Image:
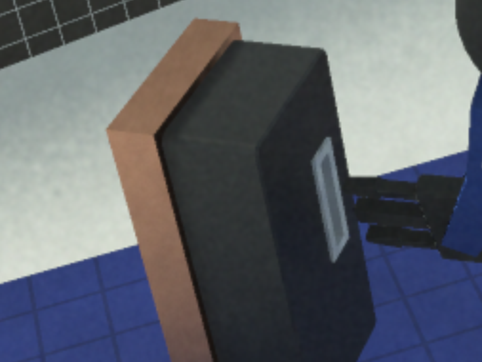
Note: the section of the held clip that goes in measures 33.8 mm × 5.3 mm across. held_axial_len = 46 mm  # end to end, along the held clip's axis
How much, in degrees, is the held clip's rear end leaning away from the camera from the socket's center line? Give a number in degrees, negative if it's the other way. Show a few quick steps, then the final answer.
Leading end at (357, 209)
30 mm back along its center line: (444, 218)
If it were straight, that would be at (445, 221)
The difference has a component of 0.9 px closer to the camera
At about 1.02 px/mm, that's 0.9 / 1.02 = 0.9 mm
Its rear end leans asin(0.9 / 30) = 2° that way, so its leading end points farther from the camera
Final answer: -2
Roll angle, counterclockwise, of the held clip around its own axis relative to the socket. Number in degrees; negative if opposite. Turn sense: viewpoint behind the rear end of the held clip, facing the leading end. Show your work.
Across its leading end, its midline runs from (355, 216) to (360, 202)
Matched to the socket, that would run from (354, 214) to (360, 204)
So it's rolled about 16° counterclockwise
Final answer: 16
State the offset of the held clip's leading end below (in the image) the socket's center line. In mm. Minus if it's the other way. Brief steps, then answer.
Leading end at (357, 209), socket at (332, 200)
Gap along the axis ≈ 8.2 mm
Pushed straight in, it lands at (334, 206)
Its miss has a component of 5.8 px down in the image
Scale that way ≈ 3.11 px/mm
Offset = 5.8 / 3.11 = 1.9 mm
Final answer: 1.9
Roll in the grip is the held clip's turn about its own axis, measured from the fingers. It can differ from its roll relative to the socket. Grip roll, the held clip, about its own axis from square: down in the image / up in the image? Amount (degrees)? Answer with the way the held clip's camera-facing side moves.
4° up
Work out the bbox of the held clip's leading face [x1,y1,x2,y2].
[341, 174, 372, 243]
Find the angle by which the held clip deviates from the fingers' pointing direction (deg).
64
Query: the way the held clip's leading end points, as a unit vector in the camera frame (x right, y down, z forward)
[-0.93, -0.06, 0.36]
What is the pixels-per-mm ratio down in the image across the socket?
3.1
